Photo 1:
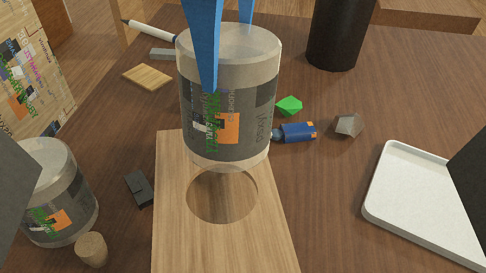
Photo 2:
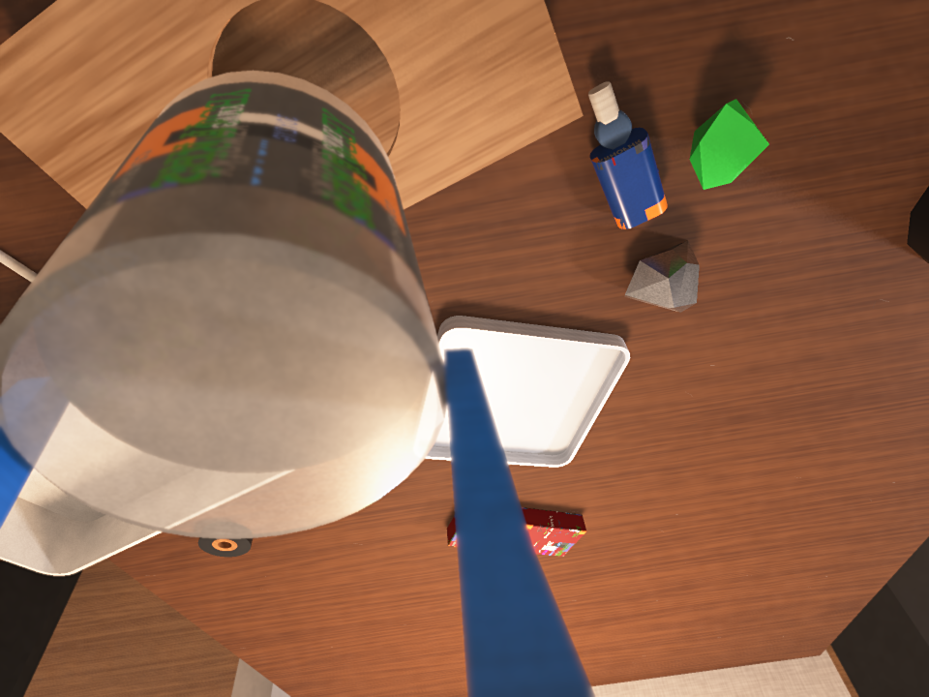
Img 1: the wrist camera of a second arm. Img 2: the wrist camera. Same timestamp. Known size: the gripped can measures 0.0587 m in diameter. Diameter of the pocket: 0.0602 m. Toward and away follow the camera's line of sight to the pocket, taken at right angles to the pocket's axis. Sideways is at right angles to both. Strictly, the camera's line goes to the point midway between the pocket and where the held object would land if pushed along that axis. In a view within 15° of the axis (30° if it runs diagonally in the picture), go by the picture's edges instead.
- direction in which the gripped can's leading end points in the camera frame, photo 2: [-0.20, -0.63, 0.75]
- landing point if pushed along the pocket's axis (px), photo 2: x=310, y=119
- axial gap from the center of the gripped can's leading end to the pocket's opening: 56.9 mm
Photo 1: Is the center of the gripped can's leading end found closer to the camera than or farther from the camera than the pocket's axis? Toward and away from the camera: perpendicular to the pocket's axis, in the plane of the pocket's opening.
closer
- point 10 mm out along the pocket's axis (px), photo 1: x=221, y=184
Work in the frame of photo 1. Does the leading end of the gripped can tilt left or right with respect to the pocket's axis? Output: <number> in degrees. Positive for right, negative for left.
-1
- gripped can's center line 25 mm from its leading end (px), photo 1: x=227, y=115
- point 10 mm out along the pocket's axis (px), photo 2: x=302, y=117
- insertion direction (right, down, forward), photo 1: [-0.04, 0.70, 0.71]
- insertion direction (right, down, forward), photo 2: [-0.08, -0.67, 0.74]
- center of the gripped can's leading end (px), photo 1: x=226, y=145
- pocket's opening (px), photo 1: x=221, y=191
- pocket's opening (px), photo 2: x=306, y=106
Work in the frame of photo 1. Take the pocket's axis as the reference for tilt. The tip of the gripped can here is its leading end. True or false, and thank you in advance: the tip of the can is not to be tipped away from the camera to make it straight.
False
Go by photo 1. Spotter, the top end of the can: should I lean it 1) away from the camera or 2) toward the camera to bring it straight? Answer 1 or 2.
2
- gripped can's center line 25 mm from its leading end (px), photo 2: x=271, y=248
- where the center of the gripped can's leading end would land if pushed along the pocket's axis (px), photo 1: x=226, y=192
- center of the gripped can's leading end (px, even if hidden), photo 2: x=278, y=198
